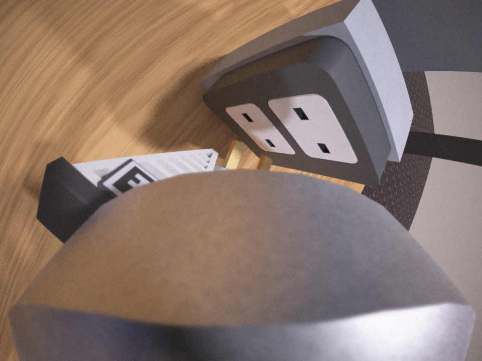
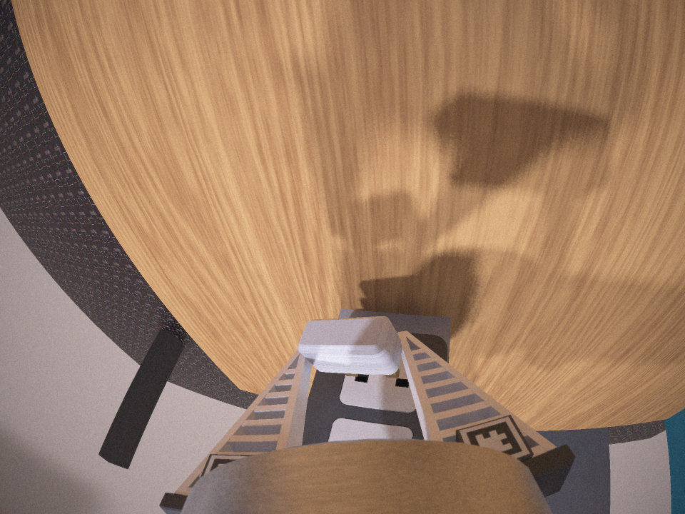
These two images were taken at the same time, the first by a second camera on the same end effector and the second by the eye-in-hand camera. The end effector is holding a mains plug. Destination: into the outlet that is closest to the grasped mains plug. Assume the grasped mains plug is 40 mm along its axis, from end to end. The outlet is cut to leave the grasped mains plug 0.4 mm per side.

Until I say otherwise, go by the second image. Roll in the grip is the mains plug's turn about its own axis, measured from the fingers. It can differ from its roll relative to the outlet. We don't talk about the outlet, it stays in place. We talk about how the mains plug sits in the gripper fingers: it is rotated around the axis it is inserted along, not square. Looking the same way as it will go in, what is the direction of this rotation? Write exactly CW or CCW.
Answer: CW
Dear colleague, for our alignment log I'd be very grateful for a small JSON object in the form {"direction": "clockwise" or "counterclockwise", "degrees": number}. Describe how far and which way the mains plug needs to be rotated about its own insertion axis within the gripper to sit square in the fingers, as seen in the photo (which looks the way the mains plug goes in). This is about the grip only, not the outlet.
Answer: {"direction": "counterclockwise", "degrees": 20}
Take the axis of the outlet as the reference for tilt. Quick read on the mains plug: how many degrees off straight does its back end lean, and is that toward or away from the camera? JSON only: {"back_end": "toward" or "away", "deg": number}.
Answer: {"back_end": "away", "deg": 6}
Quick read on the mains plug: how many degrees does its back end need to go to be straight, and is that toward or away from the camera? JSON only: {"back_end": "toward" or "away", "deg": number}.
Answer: {"back_end": "toward", "deg": 6}
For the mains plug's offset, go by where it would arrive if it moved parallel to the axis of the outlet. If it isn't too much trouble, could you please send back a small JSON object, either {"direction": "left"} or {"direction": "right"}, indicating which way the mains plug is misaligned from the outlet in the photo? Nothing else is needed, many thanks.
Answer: {"direction": "left"}
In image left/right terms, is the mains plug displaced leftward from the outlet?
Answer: Yes
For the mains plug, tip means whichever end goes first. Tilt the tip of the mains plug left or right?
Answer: Left
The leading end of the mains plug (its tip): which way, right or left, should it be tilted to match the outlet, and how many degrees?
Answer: Left, 15°
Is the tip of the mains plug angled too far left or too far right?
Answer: Too far right
